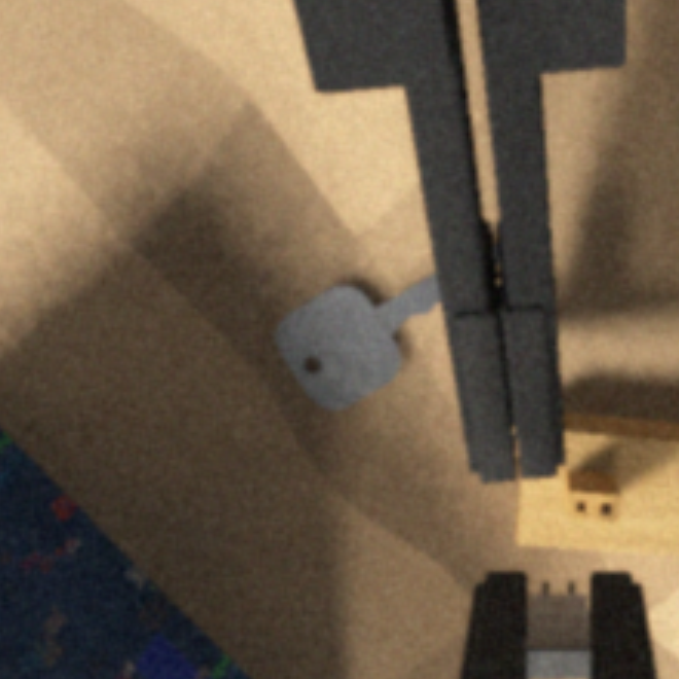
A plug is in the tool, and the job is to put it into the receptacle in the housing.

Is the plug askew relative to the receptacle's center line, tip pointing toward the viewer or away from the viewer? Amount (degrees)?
0°

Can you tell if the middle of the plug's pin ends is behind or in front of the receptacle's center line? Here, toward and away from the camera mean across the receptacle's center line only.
Behind

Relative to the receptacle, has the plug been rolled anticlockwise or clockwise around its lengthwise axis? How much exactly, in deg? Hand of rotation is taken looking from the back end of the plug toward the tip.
Anticlockwise, 6°

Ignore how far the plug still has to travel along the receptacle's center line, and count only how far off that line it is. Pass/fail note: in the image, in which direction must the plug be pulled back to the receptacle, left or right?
Right

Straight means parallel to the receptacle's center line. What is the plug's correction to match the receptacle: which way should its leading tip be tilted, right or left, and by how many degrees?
Left, 3 degrees

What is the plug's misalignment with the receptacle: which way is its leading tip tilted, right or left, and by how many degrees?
Right, 3 degrees
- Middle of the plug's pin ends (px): (558, 585)
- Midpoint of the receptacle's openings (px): (594, 507)
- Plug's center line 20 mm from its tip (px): (558, 630)
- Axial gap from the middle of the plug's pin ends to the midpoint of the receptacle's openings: 14 mm
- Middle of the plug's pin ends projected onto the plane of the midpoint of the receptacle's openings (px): (555, 558)
